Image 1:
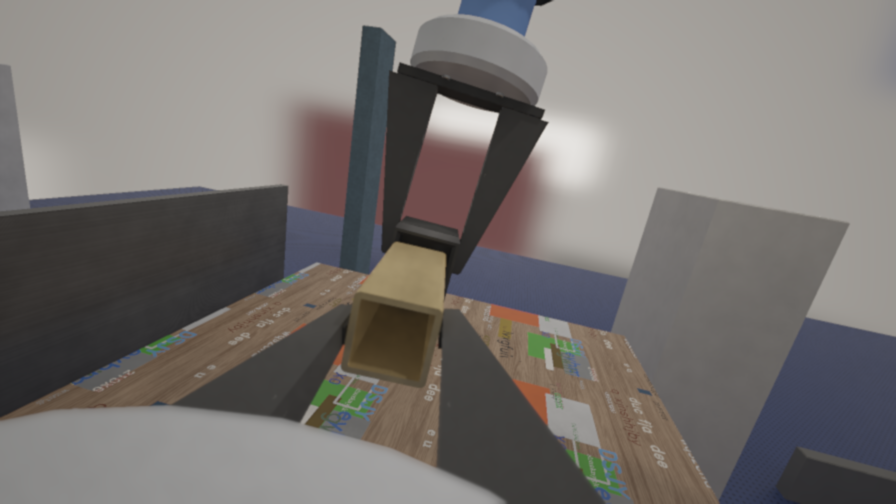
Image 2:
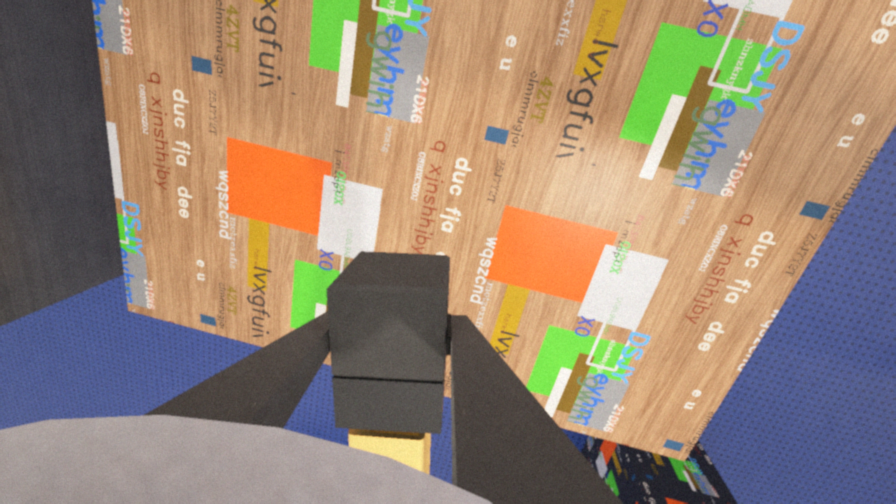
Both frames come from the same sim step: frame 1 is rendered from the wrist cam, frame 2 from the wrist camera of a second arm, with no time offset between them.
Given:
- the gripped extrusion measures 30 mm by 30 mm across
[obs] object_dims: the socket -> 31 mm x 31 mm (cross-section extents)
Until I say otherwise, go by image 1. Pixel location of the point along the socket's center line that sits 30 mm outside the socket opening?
(414, 282)

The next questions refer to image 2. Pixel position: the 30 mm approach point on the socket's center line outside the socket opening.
(397, 453)

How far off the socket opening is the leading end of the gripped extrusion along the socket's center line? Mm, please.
8.8 mm

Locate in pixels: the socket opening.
(396, 395)

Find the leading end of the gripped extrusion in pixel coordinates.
(393, 410)

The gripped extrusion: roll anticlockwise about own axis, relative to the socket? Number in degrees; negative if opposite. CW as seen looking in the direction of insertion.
1

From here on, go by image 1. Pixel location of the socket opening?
(419, 267)

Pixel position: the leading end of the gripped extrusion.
(414, 272)

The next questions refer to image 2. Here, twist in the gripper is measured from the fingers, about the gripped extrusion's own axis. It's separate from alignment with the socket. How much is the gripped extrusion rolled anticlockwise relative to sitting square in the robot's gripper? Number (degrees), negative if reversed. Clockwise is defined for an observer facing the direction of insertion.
-11

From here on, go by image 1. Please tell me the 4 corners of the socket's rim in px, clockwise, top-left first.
(399, 234), (452, 248), (438, 297), (387, 285)

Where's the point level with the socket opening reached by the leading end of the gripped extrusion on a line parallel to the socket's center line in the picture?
(415, 268)

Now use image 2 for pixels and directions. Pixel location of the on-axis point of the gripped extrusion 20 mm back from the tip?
(393, 448)

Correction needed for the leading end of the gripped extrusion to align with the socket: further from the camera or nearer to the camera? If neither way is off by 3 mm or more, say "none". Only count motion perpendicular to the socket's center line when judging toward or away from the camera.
none

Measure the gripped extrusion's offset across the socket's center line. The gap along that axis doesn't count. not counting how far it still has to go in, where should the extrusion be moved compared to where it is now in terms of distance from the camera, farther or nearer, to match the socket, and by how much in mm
nearer, 1.9 mm

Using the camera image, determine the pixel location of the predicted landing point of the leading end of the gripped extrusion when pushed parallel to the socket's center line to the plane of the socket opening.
(393, 392)

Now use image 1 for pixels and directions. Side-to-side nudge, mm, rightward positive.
1.8 mm

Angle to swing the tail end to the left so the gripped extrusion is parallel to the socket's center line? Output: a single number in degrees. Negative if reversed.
0
